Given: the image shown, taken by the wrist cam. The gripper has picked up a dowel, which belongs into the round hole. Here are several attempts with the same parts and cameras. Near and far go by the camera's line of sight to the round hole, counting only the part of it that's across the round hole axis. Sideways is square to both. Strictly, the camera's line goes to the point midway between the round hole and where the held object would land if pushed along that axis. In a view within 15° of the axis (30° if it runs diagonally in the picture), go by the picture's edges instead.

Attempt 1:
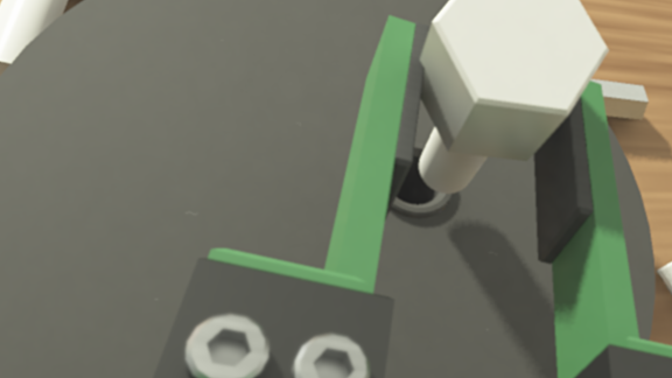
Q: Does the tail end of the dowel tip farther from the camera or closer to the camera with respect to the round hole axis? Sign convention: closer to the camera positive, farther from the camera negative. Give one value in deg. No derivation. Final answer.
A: 16
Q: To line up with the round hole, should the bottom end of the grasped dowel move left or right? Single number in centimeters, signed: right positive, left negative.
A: -0.4
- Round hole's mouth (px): (415, 176)

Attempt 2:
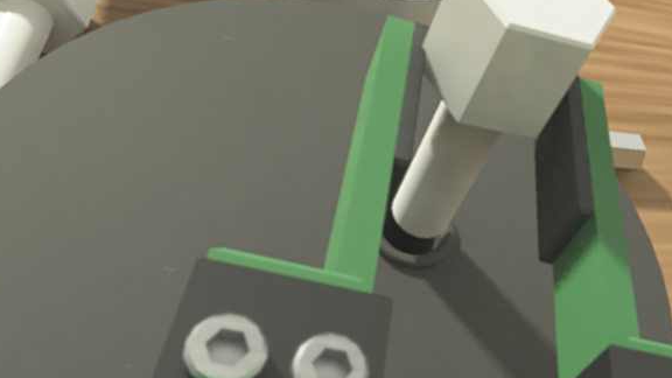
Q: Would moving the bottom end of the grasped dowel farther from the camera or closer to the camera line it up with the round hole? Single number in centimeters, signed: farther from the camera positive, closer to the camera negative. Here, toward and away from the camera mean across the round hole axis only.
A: 0.0
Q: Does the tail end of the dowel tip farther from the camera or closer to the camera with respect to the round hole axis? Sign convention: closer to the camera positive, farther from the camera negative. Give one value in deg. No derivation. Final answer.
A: 0
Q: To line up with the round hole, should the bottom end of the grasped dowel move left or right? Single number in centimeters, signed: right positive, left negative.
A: 0.0
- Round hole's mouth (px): (413, 224)

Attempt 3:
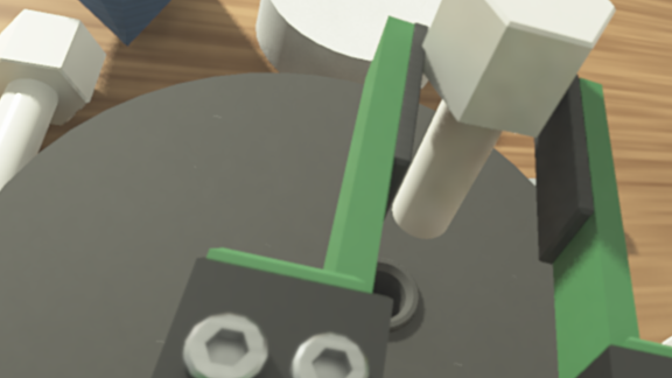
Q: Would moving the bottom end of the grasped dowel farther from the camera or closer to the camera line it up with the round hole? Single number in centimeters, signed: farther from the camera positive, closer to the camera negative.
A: 0.0
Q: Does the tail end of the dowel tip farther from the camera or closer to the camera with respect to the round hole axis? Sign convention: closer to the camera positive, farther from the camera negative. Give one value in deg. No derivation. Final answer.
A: 0
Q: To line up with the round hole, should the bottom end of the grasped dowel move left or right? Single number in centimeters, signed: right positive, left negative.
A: 0.0
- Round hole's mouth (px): (380, 291)

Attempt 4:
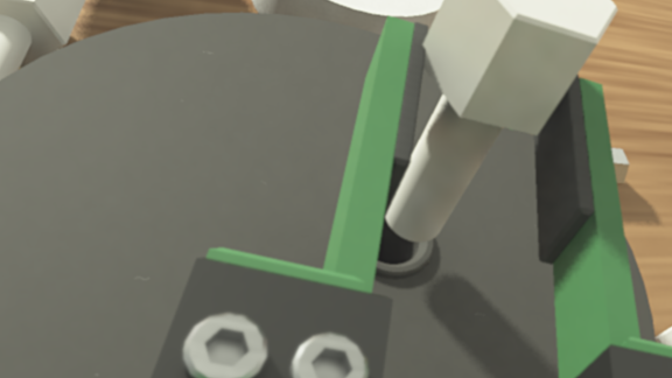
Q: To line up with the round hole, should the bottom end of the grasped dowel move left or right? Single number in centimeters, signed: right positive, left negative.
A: -0.2
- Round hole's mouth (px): (391, 234)

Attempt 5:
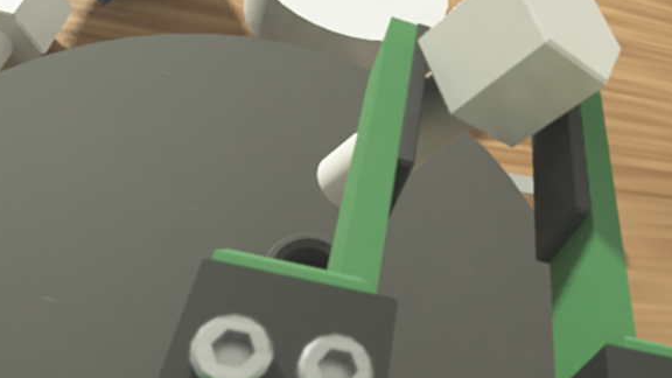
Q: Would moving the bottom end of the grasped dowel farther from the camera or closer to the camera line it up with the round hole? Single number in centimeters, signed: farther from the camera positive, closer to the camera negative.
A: -0.5
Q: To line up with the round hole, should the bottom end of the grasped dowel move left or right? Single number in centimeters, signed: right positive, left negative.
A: 0.0
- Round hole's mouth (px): (310, 270)

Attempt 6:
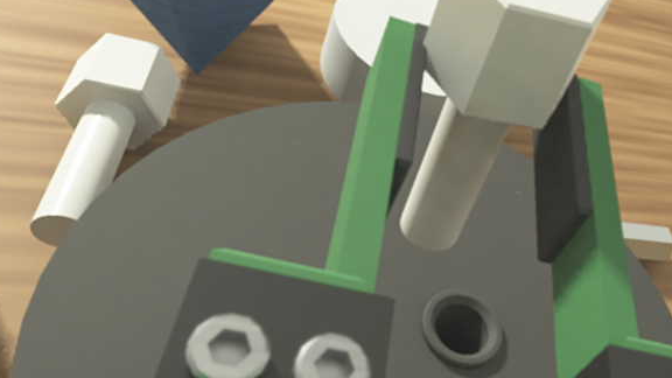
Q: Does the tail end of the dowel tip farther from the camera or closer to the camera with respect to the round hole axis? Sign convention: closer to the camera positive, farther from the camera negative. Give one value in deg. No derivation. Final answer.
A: 0
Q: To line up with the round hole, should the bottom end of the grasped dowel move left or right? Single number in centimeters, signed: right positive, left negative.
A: 1.4
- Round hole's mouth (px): (464, 325)

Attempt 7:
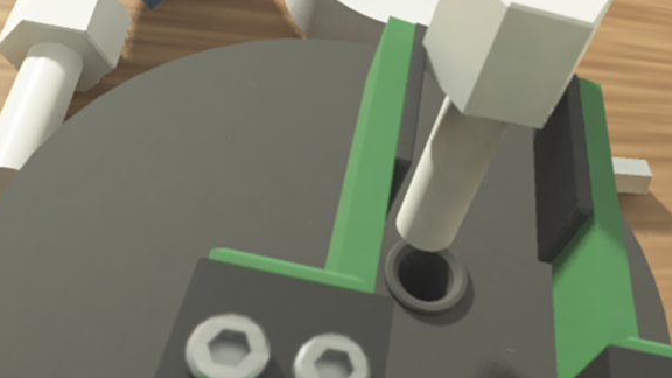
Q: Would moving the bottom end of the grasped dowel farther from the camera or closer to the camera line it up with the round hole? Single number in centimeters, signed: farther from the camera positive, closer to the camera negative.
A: 0.2
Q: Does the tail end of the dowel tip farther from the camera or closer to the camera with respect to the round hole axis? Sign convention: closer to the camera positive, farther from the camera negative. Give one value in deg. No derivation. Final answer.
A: -7
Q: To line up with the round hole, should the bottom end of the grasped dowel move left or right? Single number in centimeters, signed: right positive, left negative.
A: 0.4
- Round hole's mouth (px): (428, 271)

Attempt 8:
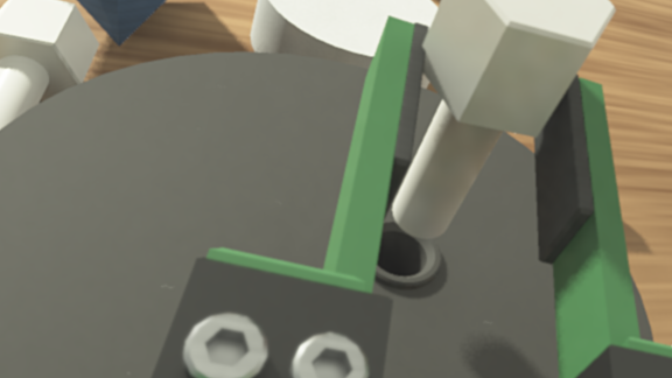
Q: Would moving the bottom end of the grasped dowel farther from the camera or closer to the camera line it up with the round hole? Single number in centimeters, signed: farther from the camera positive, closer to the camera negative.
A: 0.2
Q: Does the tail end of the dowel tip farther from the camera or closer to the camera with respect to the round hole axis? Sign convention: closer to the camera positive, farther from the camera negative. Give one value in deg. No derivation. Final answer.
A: 8
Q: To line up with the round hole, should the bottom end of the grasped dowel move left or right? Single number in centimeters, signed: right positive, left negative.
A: -0.1
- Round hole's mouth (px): (400, 248)
